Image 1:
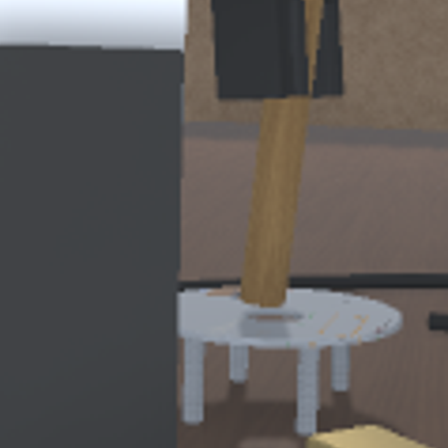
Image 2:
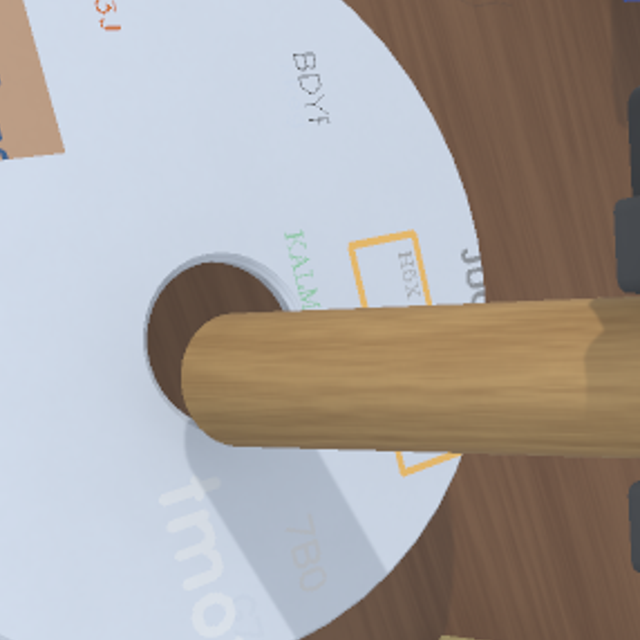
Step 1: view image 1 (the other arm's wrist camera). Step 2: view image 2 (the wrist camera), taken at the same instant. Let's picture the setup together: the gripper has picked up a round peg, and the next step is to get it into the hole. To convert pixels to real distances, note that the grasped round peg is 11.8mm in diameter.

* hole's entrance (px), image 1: [274, 314]
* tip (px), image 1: [262, 300]
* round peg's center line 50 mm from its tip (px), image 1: [286, 105]
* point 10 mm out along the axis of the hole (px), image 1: [275, 276]
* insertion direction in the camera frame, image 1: [-0.03, 0.99, 0.15]
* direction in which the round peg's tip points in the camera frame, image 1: [-0.12, 0.97, 0.21]
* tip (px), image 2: [239, 380]
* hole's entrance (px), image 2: [231, 344]
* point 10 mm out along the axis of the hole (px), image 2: [297, 340]
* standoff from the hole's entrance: 4 mm
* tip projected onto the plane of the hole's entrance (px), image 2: [213, 381]
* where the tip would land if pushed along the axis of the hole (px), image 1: [261, 315]
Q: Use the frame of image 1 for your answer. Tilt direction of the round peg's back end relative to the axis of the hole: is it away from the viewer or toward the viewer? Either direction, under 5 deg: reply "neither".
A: neither
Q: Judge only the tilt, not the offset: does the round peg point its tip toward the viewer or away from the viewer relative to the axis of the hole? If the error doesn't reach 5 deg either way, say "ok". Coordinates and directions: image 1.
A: ok
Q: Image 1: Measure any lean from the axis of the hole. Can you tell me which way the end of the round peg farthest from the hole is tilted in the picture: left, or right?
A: Right
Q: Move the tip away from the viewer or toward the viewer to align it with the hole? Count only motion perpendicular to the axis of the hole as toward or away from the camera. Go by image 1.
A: away
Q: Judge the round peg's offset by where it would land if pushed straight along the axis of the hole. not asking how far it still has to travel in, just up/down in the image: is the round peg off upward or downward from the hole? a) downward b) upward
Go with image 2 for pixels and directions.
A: a
